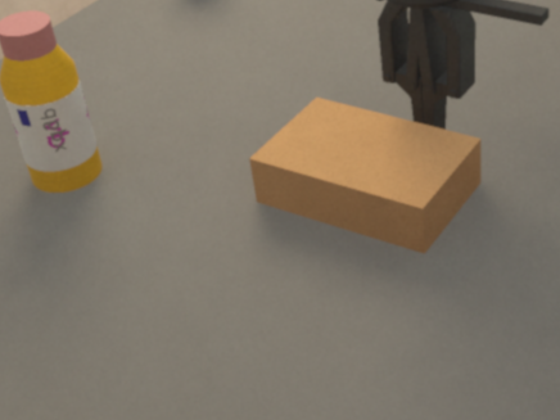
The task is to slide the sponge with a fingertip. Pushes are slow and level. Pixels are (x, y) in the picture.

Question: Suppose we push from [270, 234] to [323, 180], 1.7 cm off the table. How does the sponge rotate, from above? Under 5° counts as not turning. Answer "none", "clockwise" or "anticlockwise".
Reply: clockwise
